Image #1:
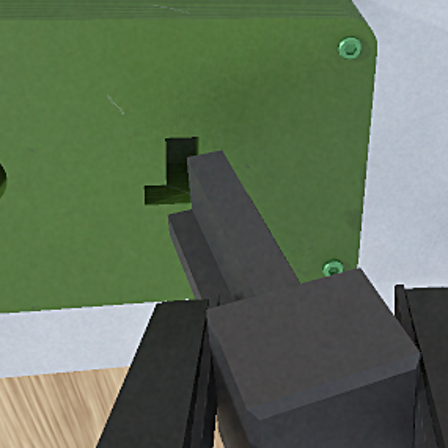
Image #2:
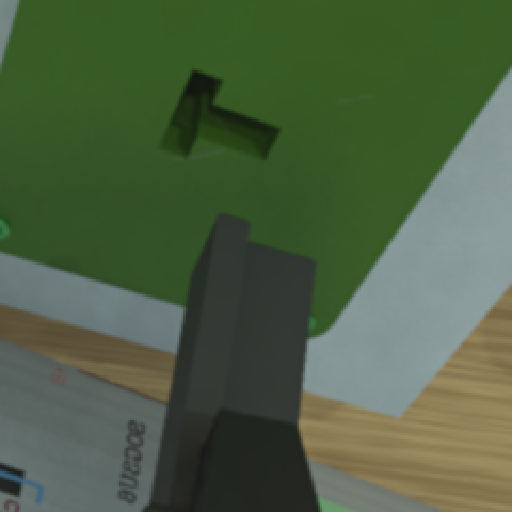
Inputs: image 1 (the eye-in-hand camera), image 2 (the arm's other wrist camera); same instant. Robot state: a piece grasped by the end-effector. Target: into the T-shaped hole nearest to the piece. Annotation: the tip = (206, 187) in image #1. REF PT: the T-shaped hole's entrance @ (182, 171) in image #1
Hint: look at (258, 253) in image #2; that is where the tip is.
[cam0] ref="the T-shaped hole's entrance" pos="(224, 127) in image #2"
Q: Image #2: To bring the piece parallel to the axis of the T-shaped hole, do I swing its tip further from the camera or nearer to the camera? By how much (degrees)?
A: 11 degrees further
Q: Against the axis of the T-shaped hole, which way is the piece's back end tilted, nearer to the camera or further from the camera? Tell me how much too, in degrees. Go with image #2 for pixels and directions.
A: 11 degrees further
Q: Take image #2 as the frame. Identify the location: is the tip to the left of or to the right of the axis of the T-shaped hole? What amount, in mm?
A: 5.6 mm right
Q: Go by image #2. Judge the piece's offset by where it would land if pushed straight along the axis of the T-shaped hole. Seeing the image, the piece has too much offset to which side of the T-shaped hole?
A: The right
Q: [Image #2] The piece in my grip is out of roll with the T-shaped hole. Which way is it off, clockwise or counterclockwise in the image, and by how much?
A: Counterclockwise, by 5°.
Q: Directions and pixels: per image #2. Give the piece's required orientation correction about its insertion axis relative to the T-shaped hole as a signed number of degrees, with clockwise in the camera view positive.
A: 5°
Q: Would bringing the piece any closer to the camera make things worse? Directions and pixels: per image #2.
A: No
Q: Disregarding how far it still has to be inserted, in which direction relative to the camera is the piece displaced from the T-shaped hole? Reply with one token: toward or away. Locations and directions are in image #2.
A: away
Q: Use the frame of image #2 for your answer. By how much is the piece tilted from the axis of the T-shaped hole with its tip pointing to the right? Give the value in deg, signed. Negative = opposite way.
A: 4
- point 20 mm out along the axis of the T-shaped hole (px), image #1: (186, 229)
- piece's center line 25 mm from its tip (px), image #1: (250, 275)
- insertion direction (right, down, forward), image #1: [-0.21, -0.40, 0.89]
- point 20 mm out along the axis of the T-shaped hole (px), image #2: (215, 227)
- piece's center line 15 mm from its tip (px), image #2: (243, 352)
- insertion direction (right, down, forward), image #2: [0.01, -0.74, 0.68]
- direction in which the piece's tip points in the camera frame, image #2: [0.10, -0.84, 0.53]
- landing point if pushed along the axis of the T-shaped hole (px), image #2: (263, 162)
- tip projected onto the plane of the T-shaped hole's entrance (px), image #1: (200, 137)
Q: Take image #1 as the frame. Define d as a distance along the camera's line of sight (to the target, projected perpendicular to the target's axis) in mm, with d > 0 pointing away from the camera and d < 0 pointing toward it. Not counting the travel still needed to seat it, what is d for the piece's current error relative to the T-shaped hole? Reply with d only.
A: -6.8
